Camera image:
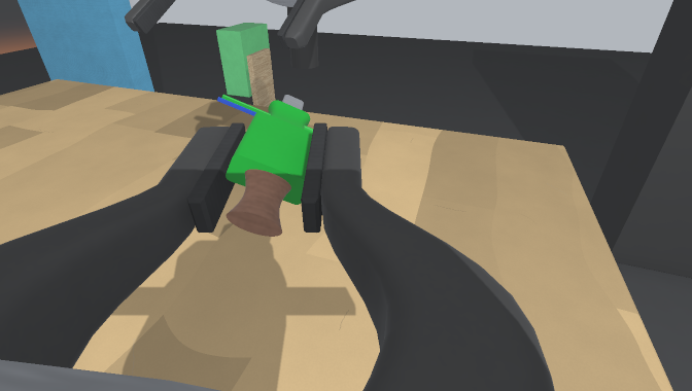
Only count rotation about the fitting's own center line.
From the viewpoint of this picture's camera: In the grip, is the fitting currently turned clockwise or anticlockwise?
clockwise
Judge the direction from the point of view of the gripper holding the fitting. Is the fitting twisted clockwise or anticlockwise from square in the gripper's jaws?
clockwise
